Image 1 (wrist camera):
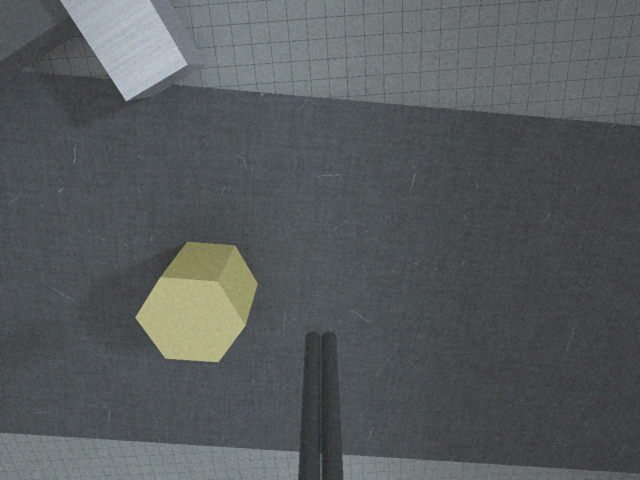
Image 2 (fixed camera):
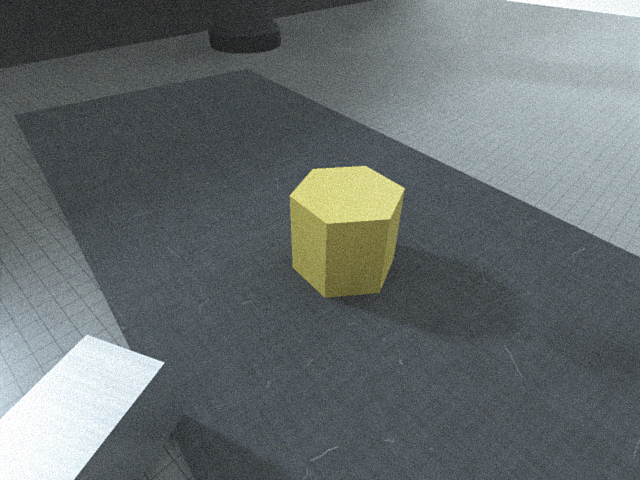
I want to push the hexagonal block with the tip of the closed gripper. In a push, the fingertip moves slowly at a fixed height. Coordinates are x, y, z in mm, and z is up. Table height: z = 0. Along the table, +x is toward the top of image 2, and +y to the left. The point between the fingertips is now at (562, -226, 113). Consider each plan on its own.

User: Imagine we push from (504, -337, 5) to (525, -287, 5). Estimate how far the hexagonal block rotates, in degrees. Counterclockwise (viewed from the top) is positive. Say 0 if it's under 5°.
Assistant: -26

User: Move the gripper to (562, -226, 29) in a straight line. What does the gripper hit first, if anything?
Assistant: Nothing

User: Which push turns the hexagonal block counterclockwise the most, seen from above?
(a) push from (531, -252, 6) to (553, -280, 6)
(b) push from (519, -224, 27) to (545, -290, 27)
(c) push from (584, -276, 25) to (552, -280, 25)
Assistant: (c)

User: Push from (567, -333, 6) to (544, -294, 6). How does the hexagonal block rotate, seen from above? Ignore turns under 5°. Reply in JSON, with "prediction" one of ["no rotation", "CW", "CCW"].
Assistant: {"prediction": "no rotation"}
